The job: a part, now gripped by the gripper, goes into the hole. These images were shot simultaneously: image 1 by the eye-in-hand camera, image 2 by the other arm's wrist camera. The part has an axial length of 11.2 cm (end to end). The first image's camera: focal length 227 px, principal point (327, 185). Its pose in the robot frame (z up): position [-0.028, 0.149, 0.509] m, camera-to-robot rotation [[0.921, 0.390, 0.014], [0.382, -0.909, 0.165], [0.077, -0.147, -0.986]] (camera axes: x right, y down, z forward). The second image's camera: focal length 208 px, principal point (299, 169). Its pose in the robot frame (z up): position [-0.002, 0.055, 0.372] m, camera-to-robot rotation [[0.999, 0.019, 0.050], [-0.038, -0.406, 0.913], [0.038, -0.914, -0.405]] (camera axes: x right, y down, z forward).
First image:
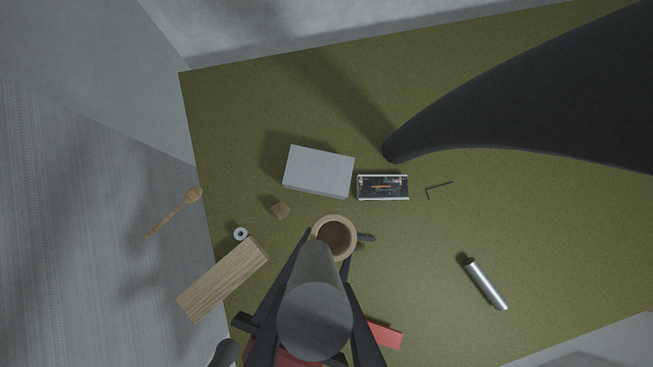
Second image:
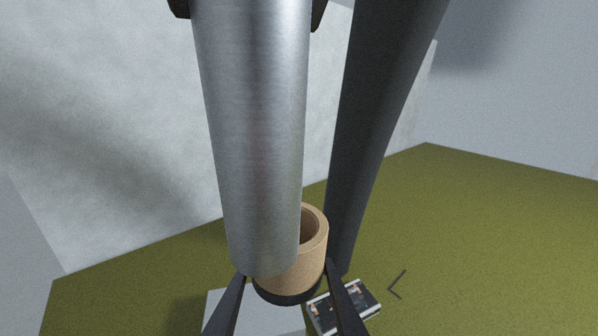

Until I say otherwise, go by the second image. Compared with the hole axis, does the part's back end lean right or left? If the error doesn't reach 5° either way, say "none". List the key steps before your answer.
Leading end at (265, 247)
50 mm back along its center line: (259, 133)
If it were straight, that would be at (260, 132)
The difference has a component of 0.5 px left
At about 3.21 px/mm, that's 0.5 / 3.21 = 0.2 mm
Its back end leans asin(0.2 / 50) = 0° that way
Answer: none
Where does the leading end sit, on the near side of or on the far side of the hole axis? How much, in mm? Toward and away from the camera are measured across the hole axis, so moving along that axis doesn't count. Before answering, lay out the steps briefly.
Leading end at (265, 247), hole at (288, 222)
Gap along the axis ≈ 3.6 mm
Pushed straight in, it lands at (265, 253)
Its miss has a component of 29.9 px to the near side
Scale that way ≈ 1.52 px/mm
Offset = 29.9 / 1.52 = 19.7 mm
Answer: 19.7 mm to the near side
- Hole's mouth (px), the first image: (333, 237)
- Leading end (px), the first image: (315, 256)
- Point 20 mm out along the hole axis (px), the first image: (336, 240)
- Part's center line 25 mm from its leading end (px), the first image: (315, 263)
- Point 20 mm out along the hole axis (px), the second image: (288, 189)
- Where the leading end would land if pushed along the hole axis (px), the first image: (315, 255)
